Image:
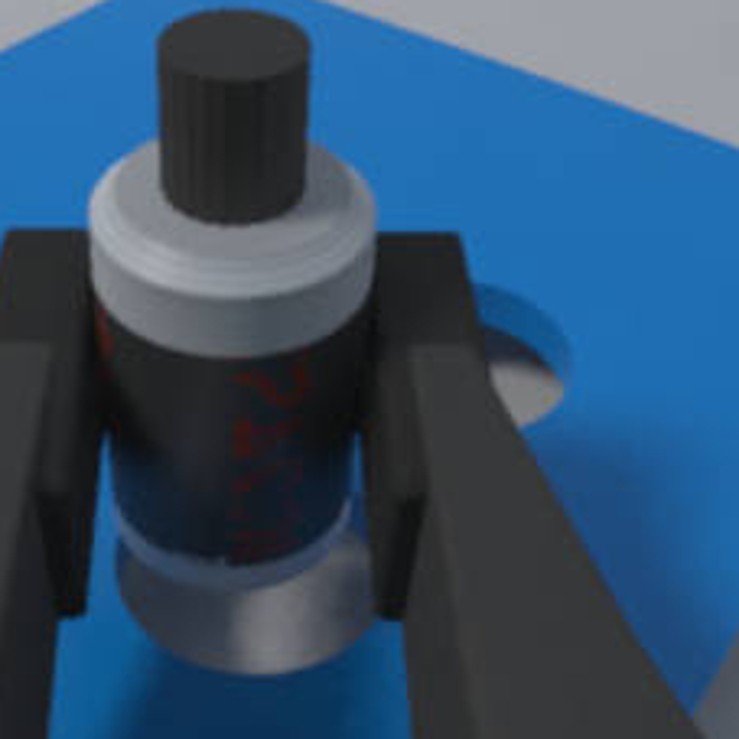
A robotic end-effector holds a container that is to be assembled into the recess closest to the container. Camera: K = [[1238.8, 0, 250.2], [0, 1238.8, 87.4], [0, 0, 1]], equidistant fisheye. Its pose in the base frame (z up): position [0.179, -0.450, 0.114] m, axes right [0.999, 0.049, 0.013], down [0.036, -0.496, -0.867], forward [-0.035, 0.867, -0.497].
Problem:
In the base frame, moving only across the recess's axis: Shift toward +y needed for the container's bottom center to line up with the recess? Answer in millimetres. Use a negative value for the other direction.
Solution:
0.0

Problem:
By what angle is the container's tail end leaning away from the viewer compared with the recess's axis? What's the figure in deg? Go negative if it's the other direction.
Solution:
0

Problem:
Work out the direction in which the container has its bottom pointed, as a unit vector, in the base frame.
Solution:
[0.00, 0.00, -1.00]

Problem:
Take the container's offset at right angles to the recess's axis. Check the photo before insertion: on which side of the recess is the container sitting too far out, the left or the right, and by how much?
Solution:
The left, 2.3 mm

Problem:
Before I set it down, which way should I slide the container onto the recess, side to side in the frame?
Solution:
Right

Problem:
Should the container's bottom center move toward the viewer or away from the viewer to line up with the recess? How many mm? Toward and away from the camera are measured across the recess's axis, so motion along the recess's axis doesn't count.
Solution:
toward, 0.1 mm

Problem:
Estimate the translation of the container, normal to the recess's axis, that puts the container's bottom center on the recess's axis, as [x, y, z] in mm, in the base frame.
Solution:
[2.3, 0.0, 0.0]
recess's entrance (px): x=254, y=558
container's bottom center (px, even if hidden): x=231, y=513
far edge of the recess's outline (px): x=254, y=458
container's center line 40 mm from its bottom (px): x=233, y=155
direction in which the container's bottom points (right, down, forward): [-0.01, 0.87, 0.50]
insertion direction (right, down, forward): [-0.01, 0.87, 0.50]
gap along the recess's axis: 6.8 mm
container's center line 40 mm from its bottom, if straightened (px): x=233, y=155
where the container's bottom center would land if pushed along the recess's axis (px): x=230, y=557
